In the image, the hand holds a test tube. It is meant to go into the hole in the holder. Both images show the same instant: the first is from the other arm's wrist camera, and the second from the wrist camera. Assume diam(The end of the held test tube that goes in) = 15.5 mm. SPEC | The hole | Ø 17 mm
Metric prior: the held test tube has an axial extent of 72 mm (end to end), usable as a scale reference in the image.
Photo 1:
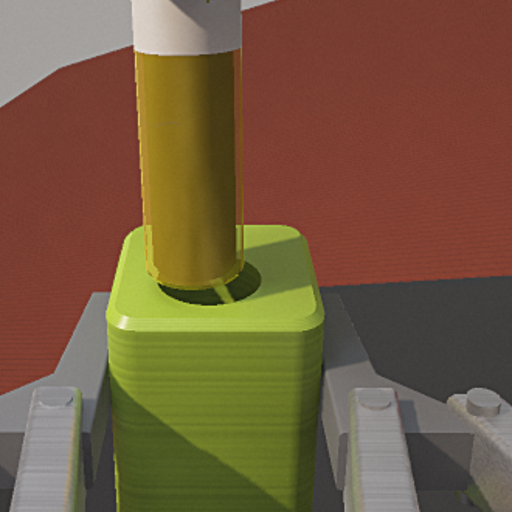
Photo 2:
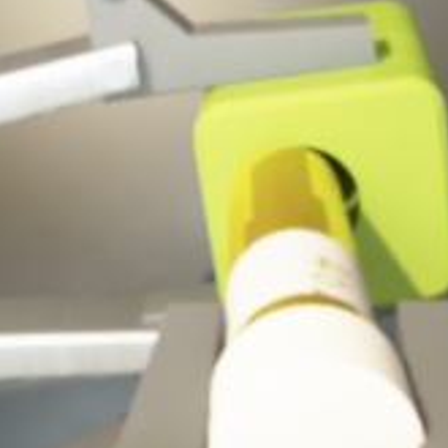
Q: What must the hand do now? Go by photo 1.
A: Tilt the test tube's back end 4° toward the viewer, pivoting on its tip. Move the test tube 2.2 mm to the right and 2.0 mm away from the viewer. Then push it straight in.
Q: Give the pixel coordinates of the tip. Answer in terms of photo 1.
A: x=195, y=270
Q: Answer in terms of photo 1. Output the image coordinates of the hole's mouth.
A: x=209, y=278
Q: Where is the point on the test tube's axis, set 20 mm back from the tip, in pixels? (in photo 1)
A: x=191, y=149
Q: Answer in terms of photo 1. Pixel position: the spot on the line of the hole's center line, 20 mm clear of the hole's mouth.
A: x=209, y=162
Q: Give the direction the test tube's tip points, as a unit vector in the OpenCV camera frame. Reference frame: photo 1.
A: [0.02, 0.95, 0.30]
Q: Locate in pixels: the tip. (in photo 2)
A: x=283, y=197
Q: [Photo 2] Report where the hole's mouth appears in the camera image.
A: x=300, y=203
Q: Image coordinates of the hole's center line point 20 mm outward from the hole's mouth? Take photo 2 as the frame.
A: x=300, y=259
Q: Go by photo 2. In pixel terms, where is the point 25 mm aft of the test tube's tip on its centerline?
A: x=292, y=263
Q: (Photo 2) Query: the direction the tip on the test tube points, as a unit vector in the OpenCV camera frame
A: [-0.08, -0.23, 0.97]
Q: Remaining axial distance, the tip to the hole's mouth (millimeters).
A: 2.6 mm
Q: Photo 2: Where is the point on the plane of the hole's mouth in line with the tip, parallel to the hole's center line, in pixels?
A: x=283, y=190
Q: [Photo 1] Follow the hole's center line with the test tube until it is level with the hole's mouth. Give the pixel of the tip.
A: x=195, y=284
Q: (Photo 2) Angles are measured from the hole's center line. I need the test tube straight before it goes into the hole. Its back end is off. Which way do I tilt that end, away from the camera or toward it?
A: Away from the camera.
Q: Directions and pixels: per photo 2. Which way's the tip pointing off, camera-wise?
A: Away from the camera.
